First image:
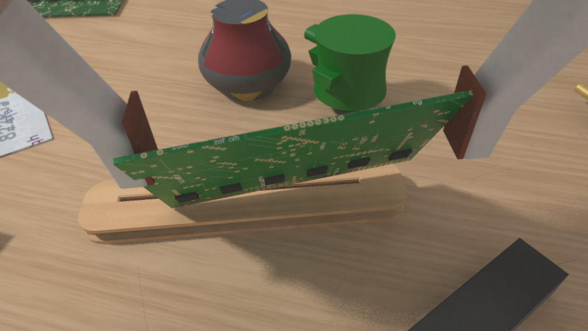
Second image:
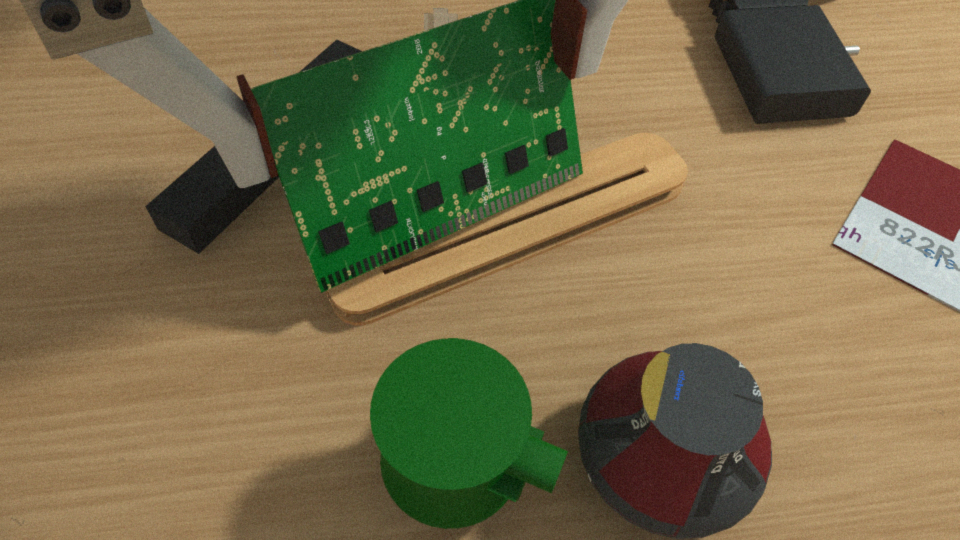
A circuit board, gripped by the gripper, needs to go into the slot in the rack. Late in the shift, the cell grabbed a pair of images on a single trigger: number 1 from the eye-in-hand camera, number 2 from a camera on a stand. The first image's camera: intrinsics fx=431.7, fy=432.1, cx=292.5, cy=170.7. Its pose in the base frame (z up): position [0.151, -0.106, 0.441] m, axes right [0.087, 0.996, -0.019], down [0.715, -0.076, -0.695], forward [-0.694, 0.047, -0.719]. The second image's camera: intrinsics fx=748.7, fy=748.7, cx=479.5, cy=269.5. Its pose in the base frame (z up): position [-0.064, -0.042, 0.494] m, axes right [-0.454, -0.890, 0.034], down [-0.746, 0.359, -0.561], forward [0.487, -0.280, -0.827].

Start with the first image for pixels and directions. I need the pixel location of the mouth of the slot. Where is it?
(241, 189)

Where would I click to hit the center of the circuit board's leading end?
(293, 181)

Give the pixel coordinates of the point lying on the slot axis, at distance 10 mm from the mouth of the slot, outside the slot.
(238, 169)

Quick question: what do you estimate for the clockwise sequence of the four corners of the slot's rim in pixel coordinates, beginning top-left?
(124, 196), (354, 178), (356, 182), (123, 200)

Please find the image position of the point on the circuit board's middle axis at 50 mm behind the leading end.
(298, 131)

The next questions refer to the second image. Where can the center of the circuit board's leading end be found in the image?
(461, 228)

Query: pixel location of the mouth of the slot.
(521, 216)

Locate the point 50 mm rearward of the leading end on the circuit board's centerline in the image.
(420, 48)

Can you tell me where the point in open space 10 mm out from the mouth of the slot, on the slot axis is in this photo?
(524, 194)

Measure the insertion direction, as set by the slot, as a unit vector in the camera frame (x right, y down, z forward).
[-0.03, 0.56, 0.83]

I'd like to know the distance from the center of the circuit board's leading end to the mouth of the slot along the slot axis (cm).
0.34 cm

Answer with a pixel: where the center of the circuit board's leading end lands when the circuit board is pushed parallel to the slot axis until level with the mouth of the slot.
(460, 235)

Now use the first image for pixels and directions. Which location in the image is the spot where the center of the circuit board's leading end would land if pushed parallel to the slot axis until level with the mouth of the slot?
(293, 188)

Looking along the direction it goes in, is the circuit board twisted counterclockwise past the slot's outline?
Yes.

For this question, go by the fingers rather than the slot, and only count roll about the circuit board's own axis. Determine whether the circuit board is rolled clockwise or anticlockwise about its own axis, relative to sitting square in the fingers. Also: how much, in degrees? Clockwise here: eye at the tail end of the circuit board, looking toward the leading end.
anticlockwise, 7°

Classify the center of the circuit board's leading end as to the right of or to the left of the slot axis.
right

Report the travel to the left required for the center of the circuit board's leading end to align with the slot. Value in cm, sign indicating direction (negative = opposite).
1.86

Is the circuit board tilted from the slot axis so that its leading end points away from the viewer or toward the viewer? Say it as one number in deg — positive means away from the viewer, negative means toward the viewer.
29

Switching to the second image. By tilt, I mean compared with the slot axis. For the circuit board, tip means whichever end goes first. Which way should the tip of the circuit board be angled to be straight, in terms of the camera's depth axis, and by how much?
Away from the camera, 25°

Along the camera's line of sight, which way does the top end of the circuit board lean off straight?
Away from the camera

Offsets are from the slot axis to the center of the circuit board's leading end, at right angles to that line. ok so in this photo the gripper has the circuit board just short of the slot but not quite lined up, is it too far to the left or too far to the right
too far to the left
